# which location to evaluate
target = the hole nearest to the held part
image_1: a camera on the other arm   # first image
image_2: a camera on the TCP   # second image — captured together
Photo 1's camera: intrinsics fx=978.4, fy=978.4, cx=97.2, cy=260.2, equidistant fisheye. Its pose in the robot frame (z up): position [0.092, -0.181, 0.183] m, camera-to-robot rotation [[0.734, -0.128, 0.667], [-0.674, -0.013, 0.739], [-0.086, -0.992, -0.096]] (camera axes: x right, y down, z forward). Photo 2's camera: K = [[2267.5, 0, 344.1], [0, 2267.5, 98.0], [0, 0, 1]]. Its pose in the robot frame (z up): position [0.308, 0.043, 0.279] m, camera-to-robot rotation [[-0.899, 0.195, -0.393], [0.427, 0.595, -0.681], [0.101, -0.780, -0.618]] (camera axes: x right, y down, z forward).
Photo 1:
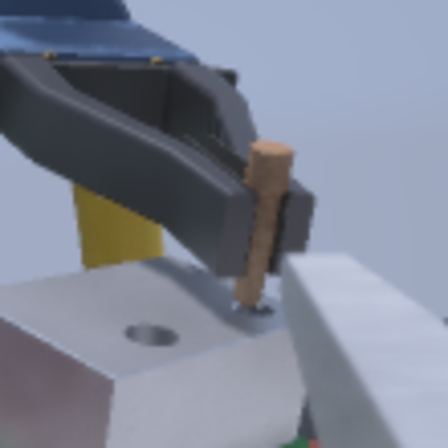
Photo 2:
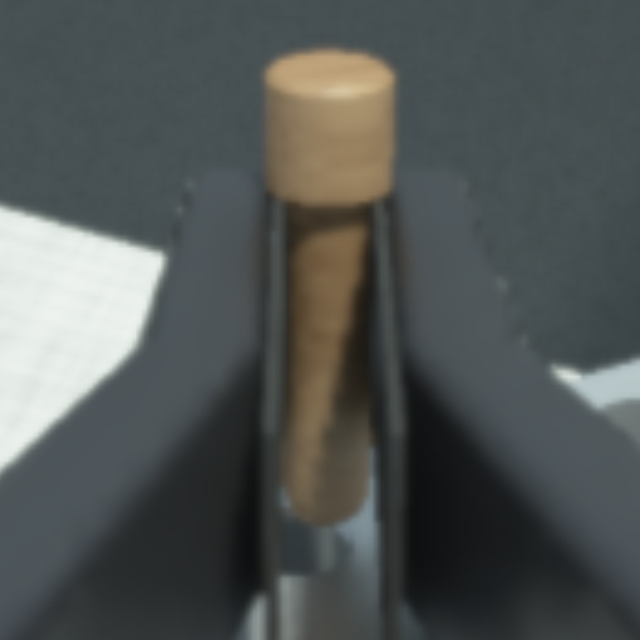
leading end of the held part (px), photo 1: (245, 305)
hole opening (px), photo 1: (253, 308)
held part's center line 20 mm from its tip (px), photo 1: (261, 216)
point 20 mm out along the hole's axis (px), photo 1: (269, 218)
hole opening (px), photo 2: (294, 540)
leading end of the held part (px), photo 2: (326, 521)
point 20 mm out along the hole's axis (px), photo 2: (284, 298)
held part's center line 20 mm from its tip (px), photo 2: (328, 269)
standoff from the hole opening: 1.1 mm
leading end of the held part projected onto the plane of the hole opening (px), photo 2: (327, 533)
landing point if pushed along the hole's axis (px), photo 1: (244, 310)

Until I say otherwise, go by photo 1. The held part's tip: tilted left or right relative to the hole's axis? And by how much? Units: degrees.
0.5 degrees left

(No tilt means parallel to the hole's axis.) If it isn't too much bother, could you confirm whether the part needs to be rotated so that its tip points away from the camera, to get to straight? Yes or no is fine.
No

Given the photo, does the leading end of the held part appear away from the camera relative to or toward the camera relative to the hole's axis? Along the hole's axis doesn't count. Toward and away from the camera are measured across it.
toward

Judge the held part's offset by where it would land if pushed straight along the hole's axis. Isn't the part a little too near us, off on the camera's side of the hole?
Yes

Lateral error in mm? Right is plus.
-1.8 mm

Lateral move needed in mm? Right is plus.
1.8 mm
